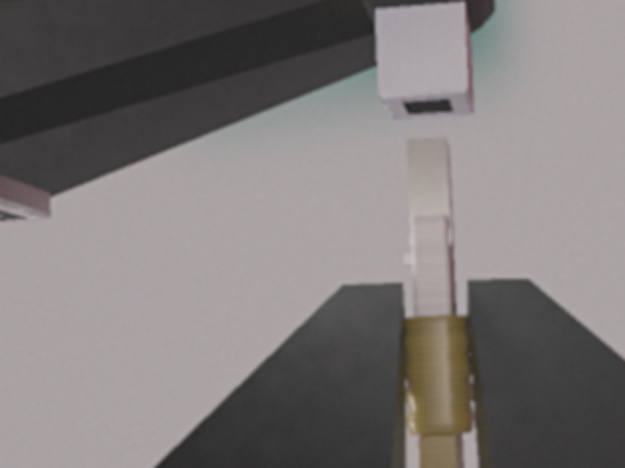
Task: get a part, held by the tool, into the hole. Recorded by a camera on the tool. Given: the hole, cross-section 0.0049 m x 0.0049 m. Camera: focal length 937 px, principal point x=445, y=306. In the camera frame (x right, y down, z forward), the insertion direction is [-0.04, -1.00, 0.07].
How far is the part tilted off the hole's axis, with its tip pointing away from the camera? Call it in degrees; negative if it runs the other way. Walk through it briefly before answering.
If it were straight, the part would be seen about 76° from end-on
It's seen about 76° from end-on
Its tail end leans 76 - 76 = 0°
=> 0
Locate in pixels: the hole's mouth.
x=428, y=107
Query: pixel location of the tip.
x=428, y=143
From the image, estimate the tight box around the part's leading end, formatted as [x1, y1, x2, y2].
[406, 136, 449, 148]
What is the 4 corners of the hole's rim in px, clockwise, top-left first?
x=403, y=102, x=448, y=99, x=452, y=111, x=409, y=114
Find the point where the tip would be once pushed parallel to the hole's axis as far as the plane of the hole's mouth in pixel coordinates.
x=426, y=106
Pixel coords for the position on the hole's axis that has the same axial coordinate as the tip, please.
x=430, y=143
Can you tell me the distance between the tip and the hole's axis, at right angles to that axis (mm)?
0.2
